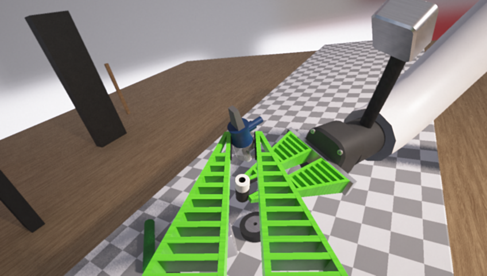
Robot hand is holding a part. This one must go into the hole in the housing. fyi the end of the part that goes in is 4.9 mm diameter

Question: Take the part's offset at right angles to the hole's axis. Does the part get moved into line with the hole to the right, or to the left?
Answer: left

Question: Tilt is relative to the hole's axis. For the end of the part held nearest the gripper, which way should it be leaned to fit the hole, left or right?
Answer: right

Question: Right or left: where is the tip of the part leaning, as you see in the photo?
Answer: right

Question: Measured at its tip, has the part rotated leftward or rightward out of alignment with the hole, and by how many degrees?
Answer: Rightward, 11°

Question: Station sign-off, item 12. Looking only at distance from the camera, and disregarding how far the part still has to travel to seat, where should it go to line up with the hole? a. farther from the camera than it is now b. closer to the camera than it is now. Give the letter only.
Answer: b
